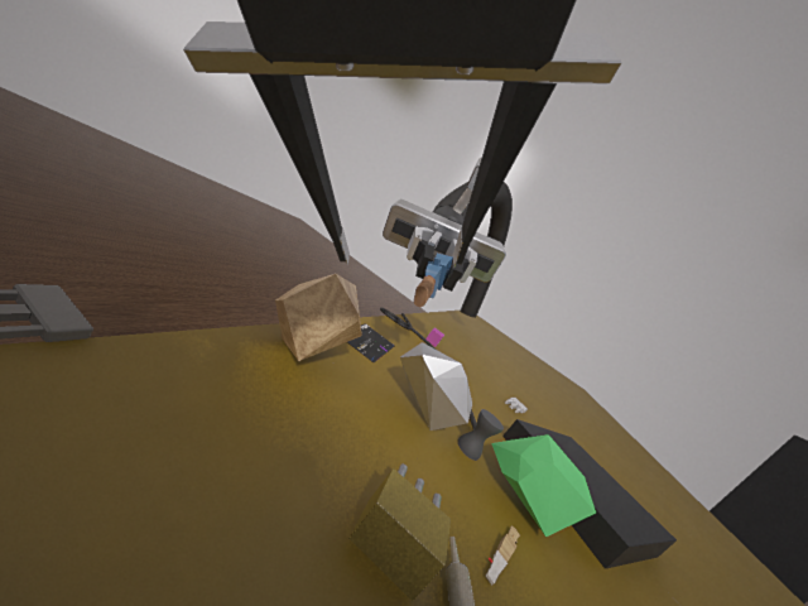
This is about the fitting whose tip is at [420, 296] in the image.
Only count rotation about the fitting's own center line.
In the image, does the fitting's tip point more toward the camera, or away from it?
Toward

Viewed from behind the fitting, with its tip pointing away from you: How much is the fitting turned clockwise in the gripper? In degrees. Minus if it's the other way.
13.2

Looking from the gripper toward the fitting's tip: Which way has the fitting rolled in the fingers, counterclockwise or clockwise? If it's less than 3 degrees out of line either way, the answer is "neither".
Clockwise

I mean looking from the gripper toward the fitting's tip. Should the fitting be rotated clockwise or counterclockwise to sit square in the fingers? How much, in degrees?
Counterclockwise, 13.2 degrees

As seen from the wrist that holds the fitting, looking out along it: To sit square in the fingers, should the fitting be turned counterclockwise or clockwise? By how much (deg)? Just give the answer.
Counterclockwise, 13.2 degrees
